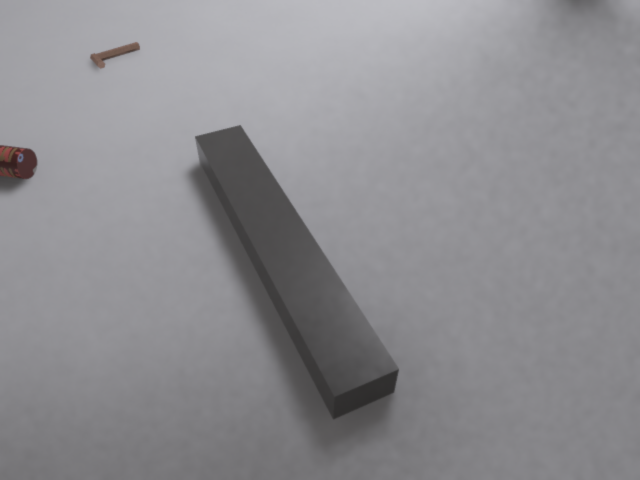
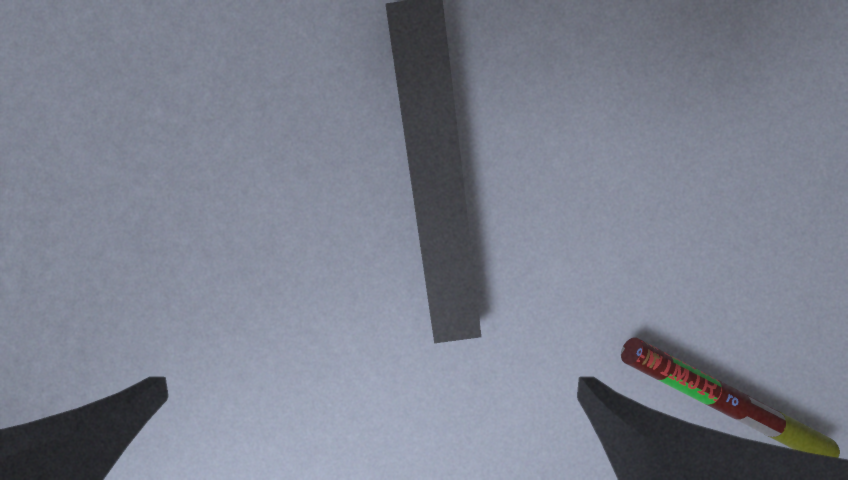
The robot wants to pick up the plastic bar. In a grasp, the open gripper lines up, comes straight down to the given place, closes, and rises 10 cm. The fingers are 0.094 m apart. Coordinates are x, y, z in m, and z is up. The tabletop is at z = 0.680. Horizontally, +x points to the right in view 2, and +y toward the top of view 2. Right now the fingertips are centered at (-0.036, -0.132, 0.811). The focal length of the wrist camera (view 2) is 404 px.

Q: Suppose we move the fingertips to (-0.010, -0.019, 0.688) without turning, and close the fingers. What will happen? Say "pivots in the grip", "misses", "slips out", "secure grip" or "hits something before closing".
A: secure grip

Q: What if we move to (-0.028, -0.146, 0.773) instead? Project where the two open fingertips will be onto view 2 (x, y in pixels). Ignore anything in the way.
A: (267, 356) and (552, 356)

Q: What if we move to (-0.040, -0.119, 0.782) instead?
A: (208, 288) and (530, 289)

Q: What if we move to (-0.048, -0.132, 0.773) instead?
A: (201, 318) and (495, 319)

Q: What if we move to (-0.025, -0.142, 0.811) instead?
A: (219, 426) and (618, 426)

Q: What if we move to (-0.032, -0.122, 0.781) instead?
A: (236, 298) and (554, 299)
